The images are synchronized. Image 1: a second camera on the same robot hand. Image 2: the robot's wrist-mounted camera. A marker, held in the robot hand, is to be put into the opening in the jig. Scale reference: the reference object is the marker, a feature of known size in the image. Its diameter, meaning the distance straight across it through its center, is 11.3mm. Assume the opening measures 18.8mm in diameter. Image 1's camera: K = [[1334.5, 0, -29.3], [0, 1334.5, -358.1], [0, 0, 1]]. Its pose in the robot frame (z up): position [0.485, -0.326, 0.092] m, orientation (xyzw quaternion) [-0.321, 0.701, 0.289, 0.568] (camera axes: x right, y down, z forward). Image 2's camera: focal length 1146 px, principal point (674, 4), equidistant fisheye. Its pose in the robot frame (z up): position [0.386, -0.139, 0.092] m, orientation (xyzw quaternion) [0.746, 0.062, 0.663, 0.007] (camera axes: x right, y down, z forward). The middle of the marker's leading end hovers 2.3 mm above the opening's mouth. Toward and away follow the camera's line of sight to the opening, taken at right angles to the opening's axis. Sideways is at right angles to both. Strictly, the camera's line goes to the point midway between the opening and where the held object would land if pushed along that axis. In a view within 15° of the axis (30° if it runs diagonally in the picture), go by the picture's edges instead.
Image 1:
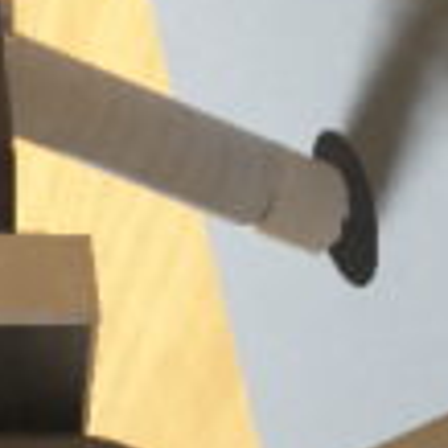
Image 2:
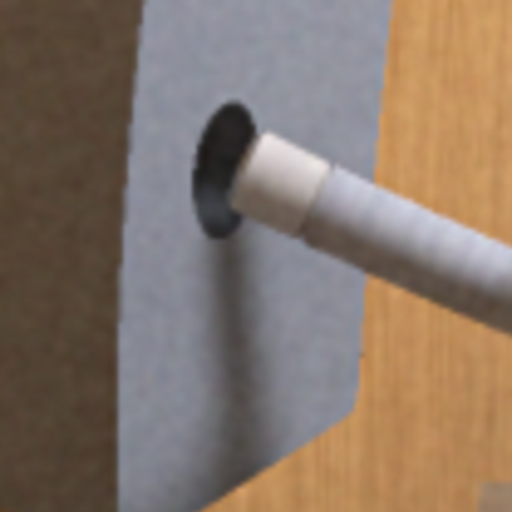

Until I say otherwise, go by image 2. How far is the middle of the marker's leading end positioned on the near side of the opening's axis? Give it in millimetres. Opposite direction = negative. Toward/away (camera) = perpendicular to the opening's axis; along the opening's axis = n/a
+0.3

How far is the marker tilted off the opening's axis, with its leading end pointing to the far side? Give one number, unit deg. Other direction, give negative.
-23.1

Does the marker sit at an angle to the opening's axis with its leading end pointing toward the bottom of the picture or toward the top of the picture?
up
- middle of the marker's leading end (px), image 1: (324, 212)
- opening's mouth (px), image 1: (342, 206)
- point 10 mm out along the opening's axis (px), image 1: (268, 216)
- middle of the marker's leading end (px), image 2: (241, 167)
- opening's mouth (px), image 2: (227, 170)
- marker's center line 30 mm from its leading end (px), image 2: (442, 261)
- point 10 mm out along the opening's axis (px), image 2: (292, 181)
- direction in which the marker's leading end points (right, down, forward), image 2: [-0.88, -0.44, -0.21]
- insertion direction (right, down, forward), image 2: [-0.99, -0.09, 0.12]
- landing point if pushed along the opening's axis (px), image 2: (226, 164)
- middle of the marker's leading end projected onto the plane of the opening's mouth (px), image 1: (341, 210)
